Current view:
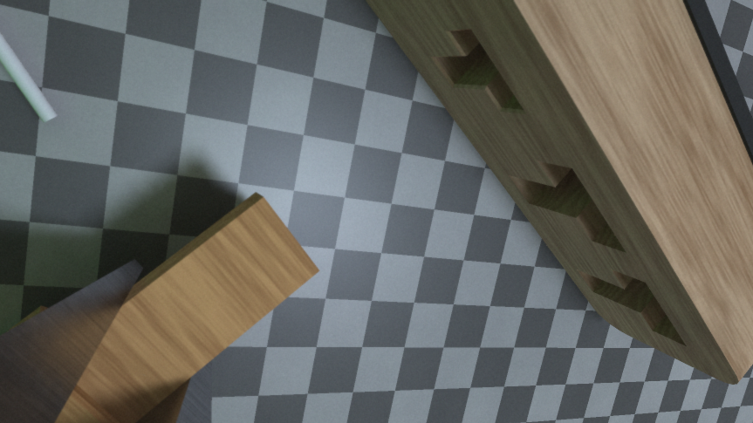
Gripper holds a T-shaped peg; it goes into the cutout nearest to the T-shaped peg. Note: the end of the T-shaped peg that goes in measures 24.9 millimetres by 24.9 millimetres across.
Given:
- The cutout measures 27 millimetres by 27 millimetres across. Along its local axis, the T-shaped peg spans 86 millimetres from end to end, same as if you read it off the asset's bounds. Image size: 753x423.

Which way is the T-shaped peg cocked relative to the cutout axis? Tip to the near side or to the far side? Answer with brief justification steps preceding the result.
If it were straight, the T-shaped peg would be seen about 89° from end-on
It's seen about 85° from end-on
Its rear end leans 89 - 85 = 4° to the near side, so its tip points to the far side
=> Far side

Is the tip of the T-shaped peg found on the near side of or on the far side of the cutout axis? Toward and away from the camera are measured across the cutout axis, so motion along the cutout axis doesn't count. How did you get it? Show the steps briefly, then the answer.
Tip at (279, 225), cutout at (468, 72)
Gap along the axis ≈ 66.1 mm
Pushed straight in, it lands at (439, 57)
Its miss has a component of 9.5 px to the far side
Scale that way ≈ 1.49 px/mm
Offset = 9.5 / 1.49 = 6.4 mm
=> Far side

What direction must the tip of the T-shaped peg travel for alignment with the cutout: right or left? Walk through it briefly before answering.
Tip at (279, 225), cutout at (468, 72)
Gap along the axis ≈ 66.1 mm
Pushed straight in, it lands at (439, 57)
Its miss has a component of 32.0 px left
Scale that way ≈ 3.58 px/mm
Offset = 32.0 / 3.58 = 8.9 mm
=> Right

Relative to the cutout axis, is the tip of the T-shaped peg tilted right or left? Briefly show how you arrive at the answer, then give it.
Tip at (279, 225)
50 mm back along its center line: (123, 347)
If it were straight, that would be at (146, 365)
The difference has a component of 27.5 px left
At about 3.94 px/mm, that's 27.5 / 3.94 = 7.0 mm
Its rear end leans asin(7.0 / 50) = 8° that way, so its tip points right
=> Right

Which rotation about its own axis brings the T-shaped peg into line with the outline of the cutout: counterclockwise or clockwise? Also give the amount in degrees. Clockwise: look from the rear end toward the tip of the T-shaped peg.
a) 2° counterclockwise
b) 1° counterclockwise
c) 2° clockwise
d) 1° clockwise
c

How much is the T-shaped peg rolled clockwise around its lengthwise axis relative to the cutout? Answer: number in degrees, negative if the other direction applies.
-2
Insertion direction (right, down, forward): [0.67, -0.73, 0.13]
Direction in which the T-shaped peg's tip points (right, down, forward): [0.75, -0.63, 0.21]
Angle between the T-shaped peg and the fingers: 61°
